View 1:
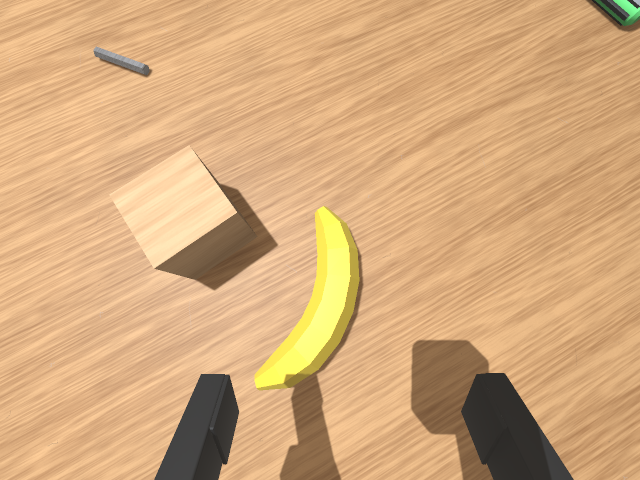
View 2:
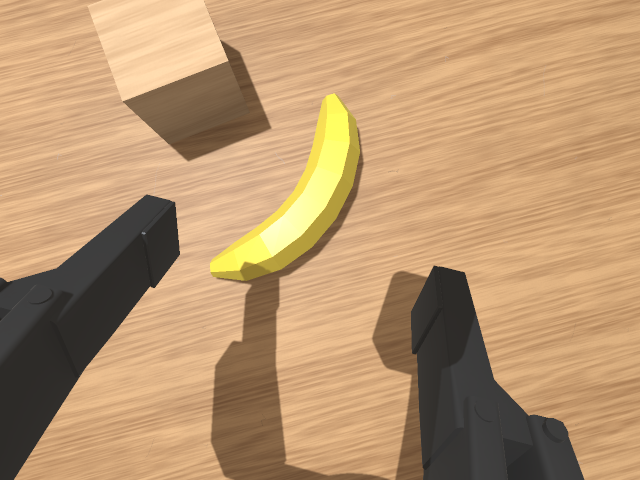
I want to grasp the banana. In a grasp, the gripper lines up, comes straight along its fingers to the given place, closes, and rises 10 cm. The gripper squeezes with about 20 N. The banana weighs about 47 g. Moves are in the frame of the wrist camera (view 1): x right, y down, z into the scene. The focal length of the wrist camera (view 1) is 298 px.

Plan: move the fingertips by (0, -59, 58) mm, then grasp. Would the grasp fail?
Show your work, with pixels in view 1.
Open fingertips: (264, 236) and (416, 234)
Their height above the table: 41 mm
Way in: clear.
Between the pads: nothing. They close 13 mm to the side of it.
Answer: Yes

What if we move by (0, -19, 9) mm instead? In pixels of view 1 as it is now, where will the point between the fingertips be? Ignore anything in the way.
(348, 333)

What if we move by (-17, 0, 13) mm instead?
(305, 376)
